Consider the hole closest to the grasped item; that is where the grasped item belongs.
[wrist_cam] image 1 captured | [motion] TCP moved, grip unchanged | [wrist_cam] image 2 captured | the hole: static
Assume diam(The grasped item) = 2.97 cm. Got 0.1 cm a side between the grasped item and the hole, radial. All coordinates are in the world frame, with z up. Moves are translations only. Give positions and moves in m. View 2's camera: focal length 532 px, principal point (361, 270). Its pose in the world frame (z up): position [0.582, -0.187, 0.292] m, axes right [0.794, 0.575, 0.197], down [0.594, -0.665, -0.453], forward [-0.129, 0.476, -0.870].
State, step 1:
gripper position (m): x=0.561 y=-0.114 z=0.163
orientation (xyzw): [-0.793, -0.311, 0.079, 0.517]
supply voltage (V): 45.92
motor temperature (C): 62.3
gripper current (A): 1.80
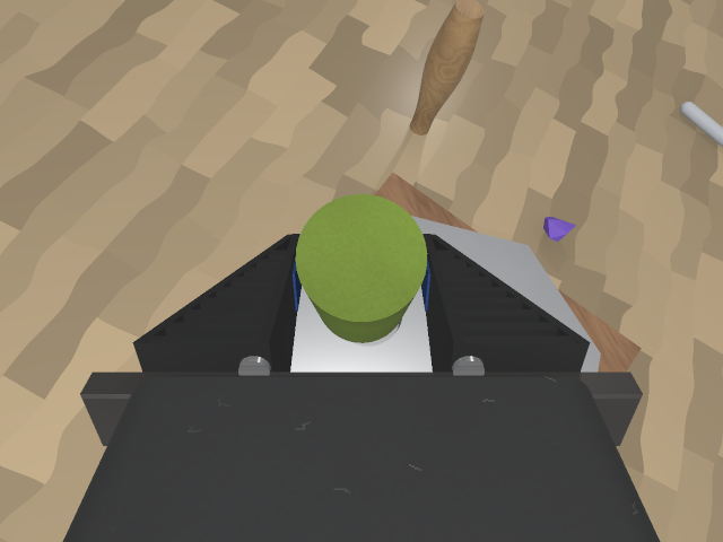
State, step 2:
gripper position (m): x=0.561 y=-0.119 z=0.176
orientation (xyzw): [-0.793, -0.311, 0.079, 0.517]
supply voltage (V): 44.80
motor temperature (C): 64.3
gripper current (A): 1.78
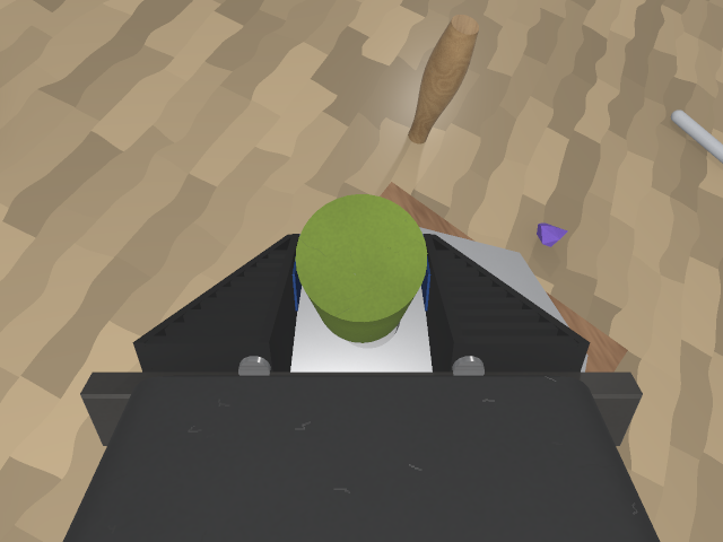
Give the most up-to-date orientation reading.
[-0.793, -0.311, 0.079, 0.517]
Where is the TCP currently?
x=0.561 y=-0.119 z=0.176
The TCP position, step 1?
x=0.561 y=-0.114 z=0.163
